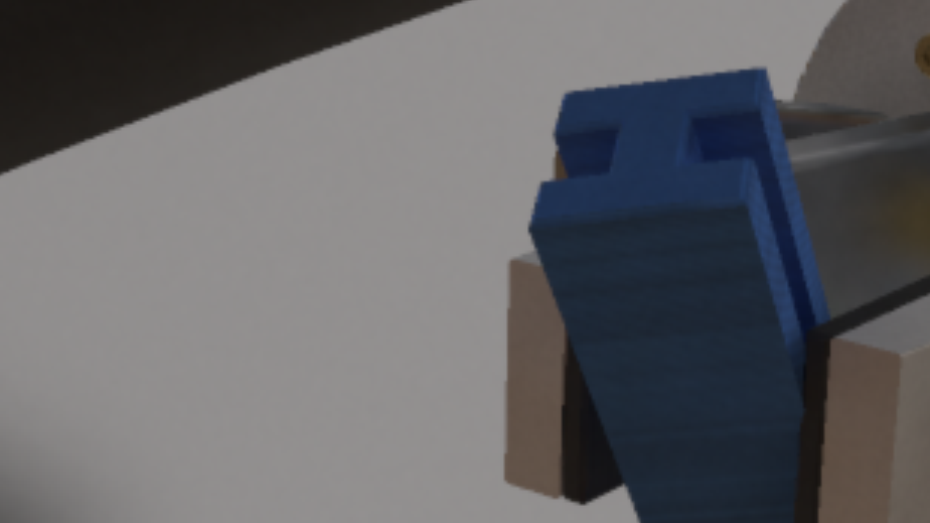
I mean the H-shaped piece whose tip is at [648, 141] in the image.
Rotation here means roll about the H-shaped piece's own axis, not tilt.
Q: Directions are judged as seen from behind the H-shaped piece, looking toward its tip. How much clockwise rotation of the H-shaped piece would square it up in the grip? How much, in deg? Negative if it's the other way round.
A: -25
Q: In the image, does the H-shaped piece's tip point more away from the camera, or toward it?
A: Toward
